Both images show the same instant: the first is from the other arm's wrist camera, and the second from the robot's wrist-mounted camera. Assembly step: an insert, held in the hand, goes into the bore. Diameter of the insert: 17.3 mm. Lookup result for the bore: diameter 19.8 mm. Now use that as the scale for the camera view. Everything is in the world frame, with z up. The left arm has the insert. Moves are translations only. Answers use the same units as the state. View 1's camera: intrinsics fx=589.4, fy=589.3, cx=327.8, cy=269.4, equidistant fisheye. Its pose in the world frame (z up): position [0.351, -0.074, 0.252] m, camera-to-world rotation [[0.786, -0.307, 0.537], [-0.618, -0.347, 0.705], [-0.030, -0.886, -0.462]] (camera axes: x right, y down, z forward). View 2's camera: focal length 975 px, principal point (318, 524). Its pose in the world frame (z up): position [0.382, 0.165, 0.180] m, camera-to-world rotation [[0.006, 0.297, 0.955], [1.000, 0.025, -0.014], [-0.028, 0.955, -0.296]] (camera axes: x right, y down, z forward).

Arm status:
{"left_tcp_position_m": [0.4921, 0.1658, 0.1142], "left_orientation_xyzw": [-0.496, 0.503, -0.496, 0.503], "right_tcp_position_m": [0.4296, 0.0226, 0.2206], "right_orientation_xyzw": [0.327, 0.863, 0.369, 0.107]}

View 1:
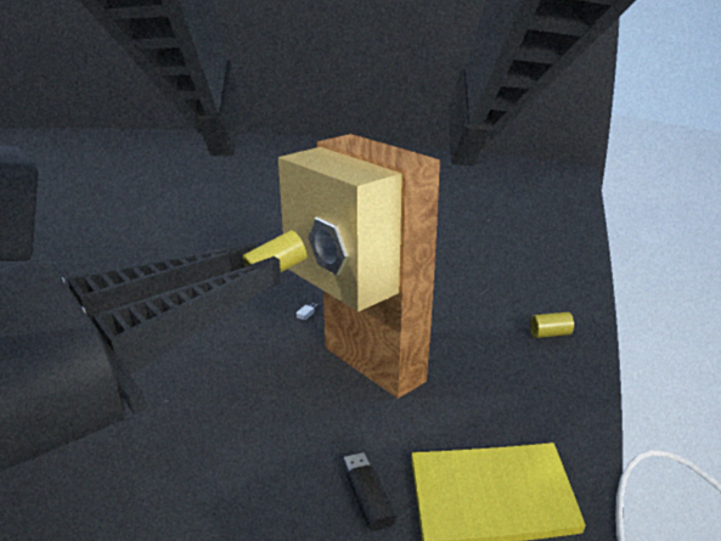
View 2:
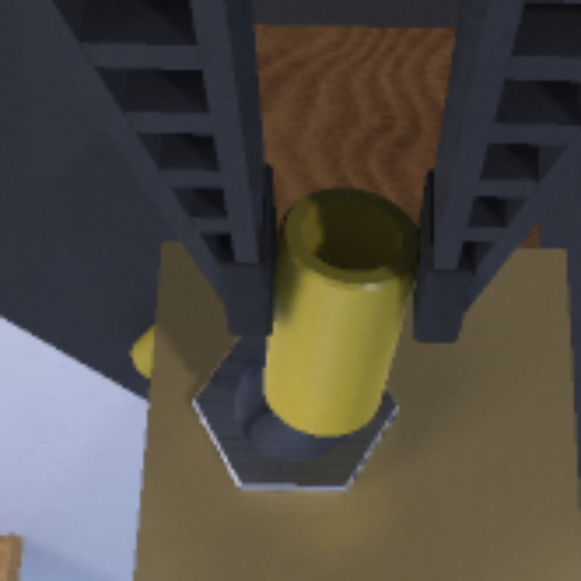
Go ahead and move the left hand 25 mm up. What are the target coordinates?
[0.4921, 0.1658, 0.1392]

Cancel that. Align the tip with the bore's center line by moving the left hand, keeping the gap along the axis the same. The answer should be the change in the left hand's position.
[0.0000, -0.0045, -0.0043]
